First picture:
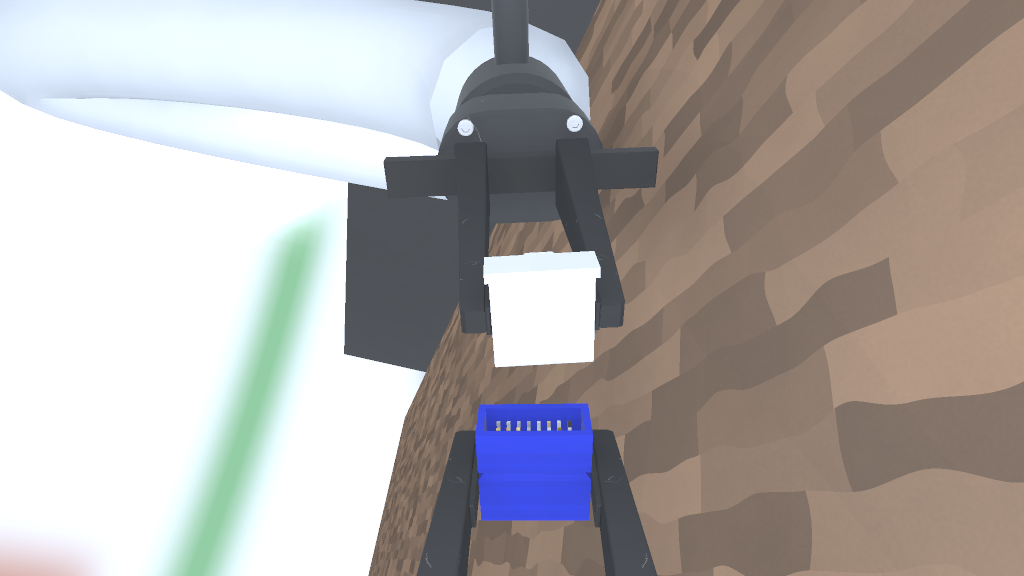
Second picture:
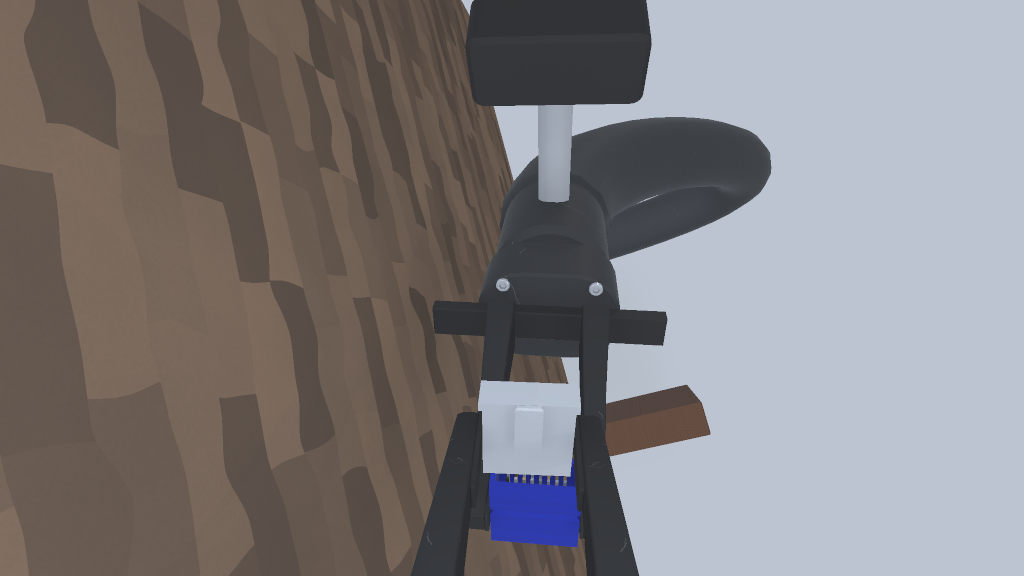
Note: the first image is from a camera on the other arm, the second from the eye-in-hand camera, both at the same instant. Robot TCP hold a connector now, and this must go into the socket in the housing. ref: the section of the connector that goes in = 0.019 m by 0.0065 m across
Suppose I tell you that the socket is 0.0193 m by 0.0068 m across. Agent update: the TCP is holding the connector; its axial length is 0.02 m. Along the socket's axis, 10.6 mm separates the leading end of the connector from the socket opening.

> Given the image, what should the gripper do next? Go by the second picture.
Tilt the connector's tail end 3 deg nearer to the camera, pivoting on its leading end. Twist it 3 deg clockwise, as seen from its tail end. Shift the connector 2.3 mm to the right and 6.2 mm further from the camera. Then guide it straight in.
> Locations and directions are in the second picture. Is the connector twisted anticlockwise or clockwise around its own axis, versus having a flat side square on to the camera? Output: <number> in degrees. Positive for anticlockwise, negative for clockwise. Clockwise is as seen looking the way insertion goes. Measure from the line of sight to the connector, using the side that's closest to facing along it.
+1
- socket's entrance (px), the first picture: (533, 419)
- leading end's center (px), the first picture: (543, 355)
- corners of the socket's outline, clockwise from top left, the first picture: (485, 408), (581, 407), (584, 430), (483, 431)
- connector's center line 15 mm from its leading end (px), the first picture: (541, 289)
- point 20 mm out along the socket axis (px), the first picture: (532, 330)
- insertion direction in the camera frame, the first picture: [0.03, 0.90, 0.43]
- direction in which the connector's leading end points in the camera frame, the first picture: [0.05, 0.88, 0.48]
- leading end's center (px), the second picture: (526, 463)
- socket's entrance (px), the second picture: (536, 472)
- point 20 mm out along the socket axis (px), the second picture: (538, 413)
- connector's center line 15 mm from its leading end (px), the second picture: (528, 413)
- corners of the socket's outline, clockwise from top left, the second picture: (498, 458), (576, 463), (576, 487), (495, 481)
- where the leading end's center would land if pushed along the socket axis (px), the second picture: (526, 493)
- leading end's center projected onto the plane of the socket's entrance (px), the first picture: (543, 399)
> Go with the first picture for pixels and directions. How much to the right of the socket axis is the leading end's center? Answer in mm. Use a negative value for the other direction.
+2.0
